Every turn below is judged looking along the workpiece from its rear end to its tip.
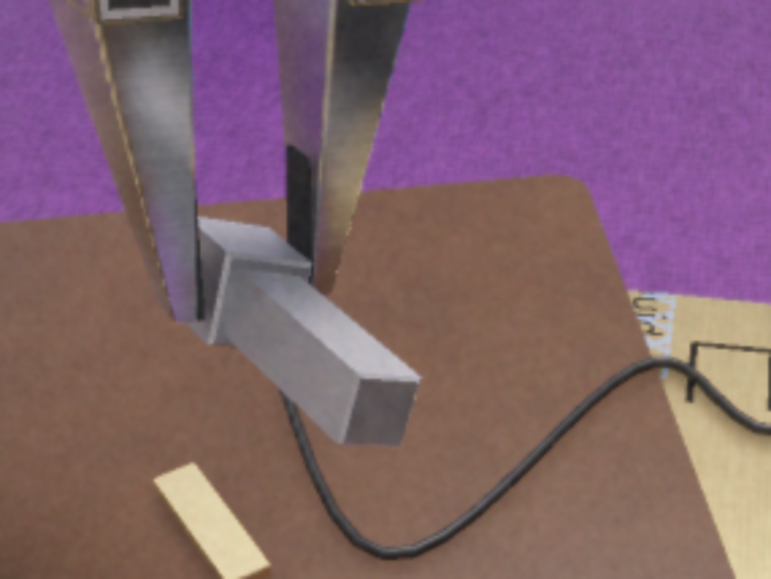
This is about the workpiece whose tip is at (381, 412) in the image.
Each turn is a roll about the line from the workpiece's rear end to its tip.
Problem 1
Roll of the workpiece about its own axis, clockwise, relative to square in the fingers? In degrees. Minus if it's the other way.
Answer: -16
